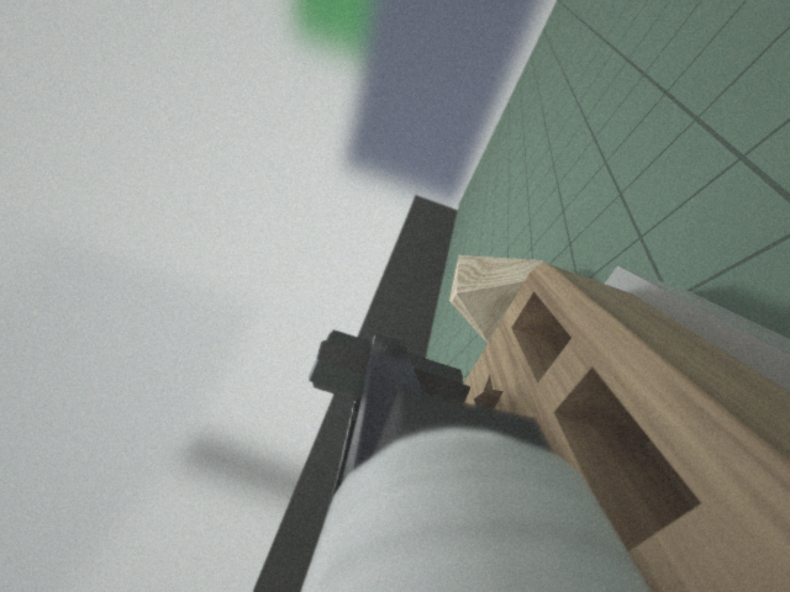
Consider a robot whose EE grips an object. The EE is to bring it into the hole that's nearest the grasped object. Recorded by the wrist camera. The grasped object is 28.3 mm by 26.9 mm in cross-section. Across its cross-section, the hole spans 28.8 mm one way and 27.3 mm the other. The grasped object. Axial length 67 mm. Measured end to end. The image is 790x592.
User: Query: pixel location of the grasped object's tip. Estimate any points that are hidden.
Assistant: [458, 401]
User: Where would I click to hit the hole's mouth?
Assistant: [485, 406]
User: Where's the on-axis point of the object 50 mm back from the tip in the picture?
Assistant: [355, 369]
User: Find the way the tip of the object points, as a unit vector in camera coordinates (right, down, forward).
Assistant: [0.95, 0.30, 0.01]
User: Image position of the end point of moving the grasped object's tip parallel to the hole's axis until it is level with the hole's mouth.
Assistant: [480, 409]
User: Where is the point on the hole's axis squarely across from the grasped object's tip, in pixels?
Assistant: [463, 398]
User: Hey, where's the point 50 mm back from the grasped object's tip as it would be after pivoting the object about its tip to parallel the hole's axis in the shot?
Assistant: [356, 364]
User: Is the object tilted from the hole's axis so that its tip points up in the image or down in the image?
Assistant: up
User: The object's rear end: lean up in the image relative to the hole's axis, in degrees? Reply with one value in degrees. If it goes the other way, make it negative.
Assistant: -2
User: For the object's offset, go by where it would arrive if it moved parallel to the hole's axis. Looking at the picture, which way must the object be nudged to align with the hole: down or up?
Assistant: Up
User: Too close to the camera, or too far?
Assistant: Too far.
